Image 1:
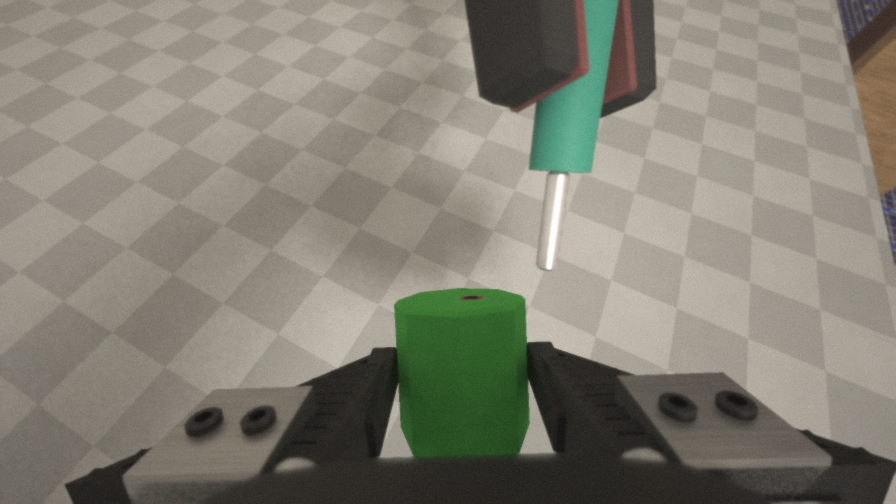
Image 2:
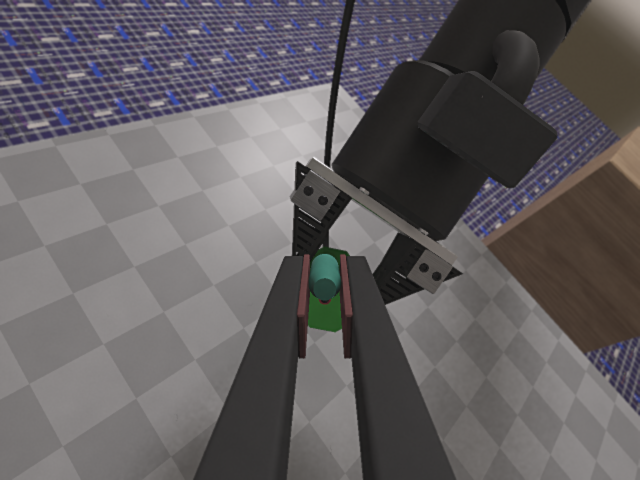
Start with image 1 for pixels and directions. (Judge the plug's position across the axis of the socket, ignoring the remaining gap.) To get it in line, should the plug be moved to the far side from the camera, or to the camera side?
To the far side from the camera, 18.2 mm.
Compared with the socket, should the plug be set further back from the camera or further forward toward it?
Further back
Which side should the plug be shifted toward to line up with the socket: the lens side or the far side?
the far side
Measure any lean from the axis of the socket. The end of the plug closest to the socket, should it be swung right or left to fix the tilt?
It should be swung right.
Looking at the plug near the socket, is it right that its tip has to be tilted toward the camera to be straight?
Yes
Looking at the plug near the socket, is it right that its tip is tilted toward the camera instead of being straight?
No
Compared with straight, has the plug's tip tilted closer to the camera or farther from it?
Farther from the camera.
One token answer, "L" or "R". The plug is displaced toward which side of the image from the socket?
R
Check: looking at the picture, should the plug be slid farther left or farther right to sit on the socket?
Farther left
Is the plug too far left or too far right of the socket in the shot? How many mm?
Right, 16.2 mm
